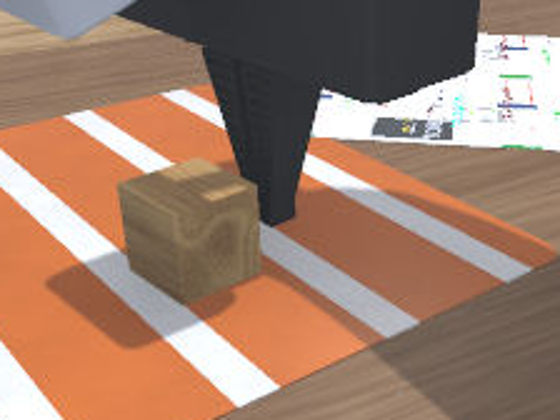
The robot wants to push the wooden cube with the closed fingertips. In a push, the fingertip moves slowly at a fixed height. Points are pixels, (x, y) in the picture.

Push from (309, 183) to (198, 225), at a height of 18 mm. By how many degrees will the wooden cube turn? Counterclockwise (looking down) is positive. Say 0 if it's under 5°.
0
